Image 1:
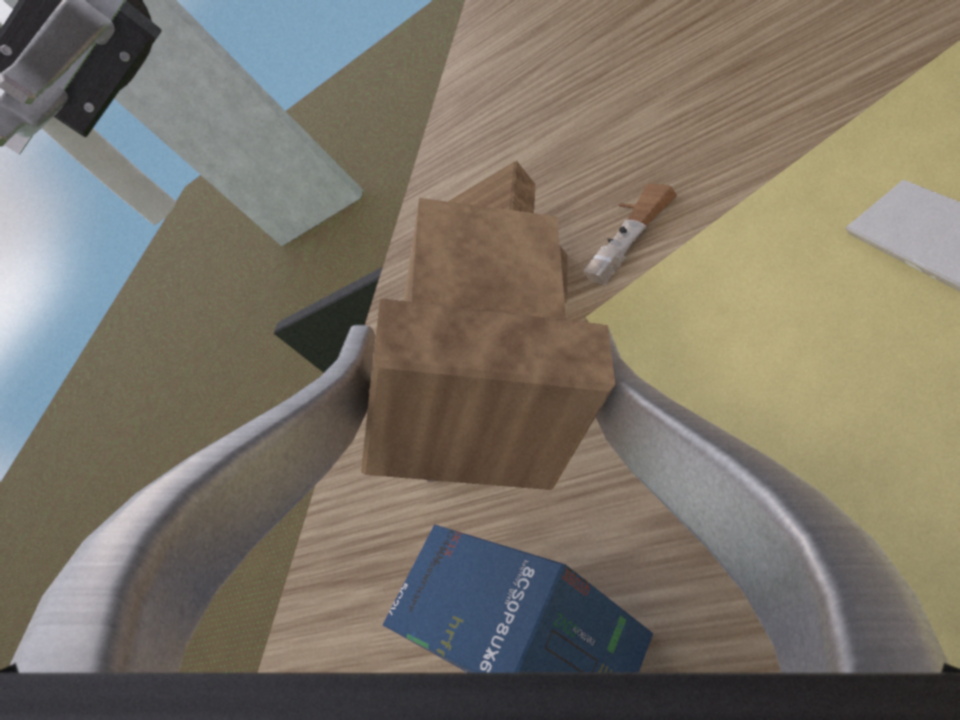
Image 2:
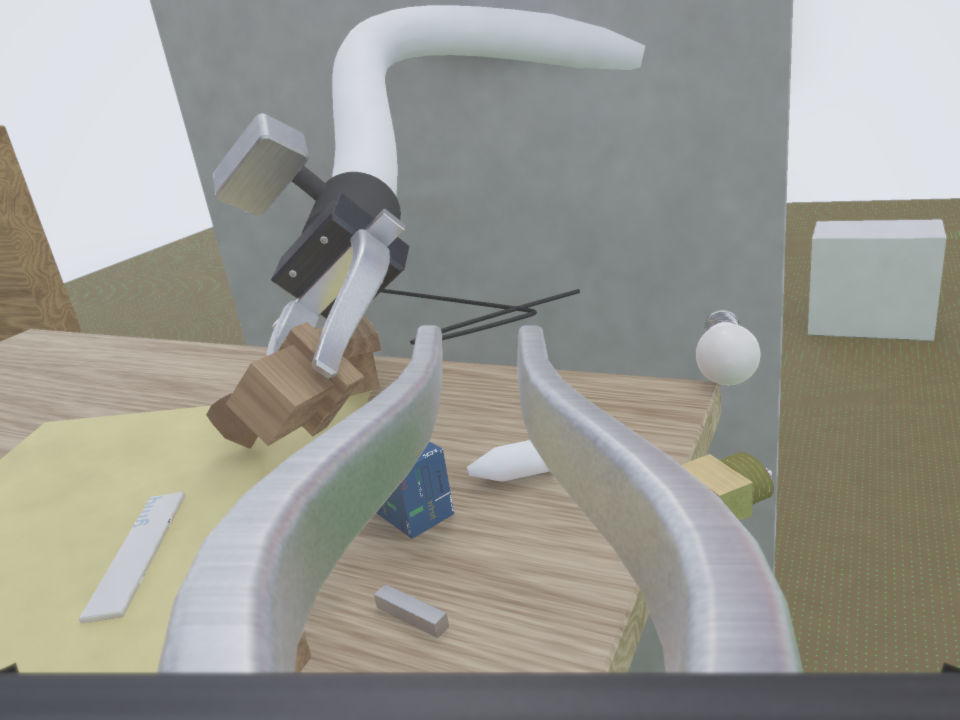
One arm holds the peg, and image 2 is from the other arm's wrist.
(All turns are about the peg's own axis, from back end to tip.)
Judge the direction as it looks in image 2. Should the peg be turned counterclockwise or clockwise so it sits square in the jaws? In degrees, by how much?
Clockwise, 10°
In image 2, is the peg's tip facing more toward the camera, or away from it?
Toward
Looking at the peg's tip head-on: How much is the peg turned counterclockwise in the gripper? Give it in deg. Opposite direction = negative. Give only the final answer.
10
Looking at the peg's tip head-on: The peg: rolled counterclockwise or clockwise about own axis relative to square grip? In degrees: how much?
Counterclockwise, 10°
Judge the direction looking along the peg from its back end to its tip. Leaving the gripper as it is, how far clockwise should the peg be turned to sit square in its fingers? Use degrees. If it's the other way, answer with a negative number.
-10
